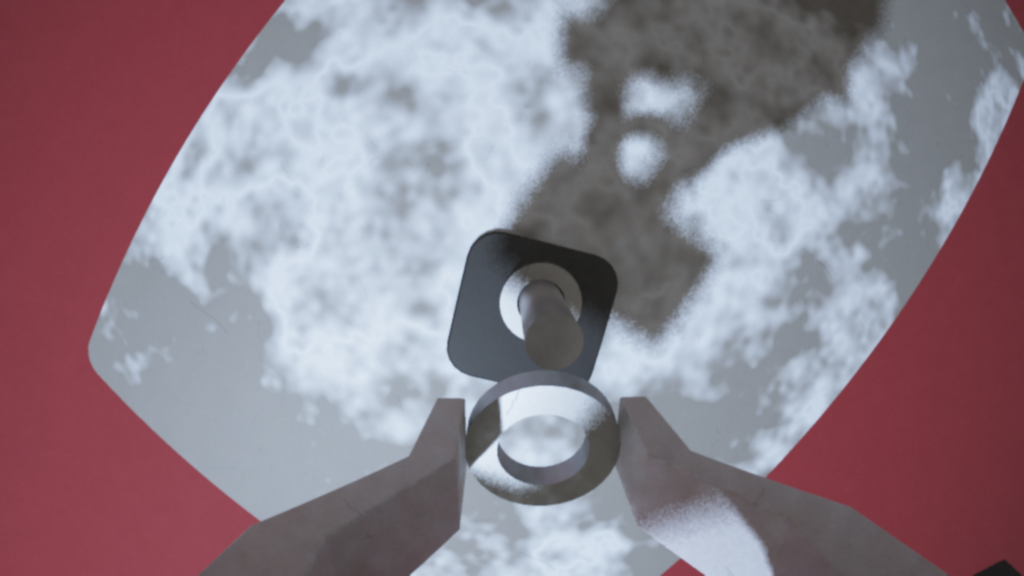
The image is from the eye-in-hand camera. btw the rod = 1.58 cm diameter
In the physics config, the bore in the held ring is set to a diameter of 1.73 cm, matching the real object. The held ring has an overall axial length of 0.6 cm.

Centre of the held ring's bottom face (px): (541, 433)
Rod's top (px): (554, 342)
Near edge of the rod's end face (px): (547, 314)
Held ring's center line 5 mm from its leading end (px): (543, 449)
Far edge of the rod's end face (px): (560, 368)
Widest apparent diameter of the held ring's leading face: 148 px
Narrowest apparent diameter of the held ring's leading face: 117 px
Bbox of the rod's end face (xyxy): [524, 313, 583, 369]
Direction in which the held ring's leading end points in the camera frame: [0.00, -0.35, 0.93]
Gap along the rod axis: 40.1 mm
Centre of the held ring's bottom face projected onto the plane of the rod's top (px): (530, 364)
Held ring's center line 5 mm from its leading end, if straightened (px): (543, 445)
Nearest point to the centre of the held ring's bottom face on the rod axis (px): (574, 403)
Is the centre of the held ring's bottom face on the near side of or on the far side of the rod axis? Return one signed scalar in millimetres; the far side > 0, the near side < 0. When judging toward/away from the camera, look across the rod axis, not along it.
4.7
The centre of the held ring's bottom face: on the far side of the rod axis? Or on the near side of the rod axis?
Far side
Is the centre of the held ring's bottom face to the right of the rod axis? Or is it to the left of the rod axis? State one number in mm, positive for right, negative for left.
-7.6
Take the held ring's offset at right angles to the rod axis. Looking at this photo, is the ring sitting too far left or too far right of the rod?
It's sitting too far left.
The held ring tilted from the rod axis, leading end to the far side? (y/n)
No
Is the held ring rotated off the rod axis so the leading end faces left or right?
Right
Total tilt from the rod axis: 10°
